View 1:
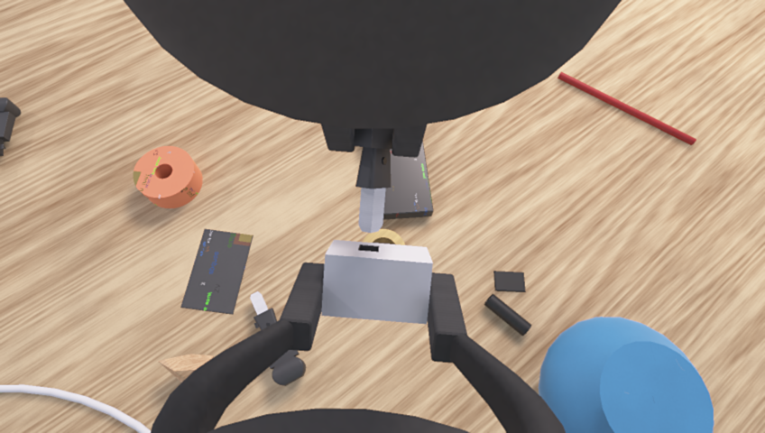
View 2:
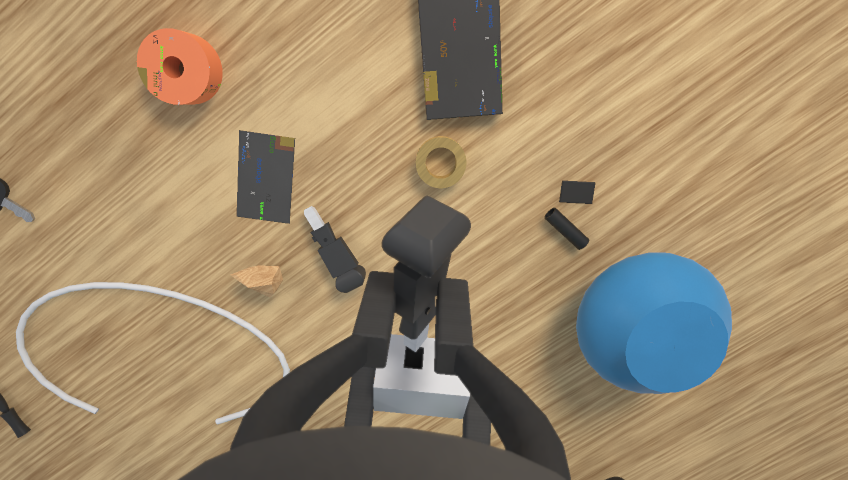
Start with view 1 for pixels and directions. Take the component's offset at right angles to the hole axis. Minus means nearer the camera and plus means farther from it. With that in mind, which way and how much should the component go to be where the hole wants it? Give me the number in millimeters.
-2 mm

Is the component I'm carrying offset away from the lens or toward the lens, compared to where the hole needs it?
It's offset away from the lens.

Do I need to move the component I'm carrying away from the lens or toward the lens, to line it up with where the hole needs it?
I need to move it toward the lens.
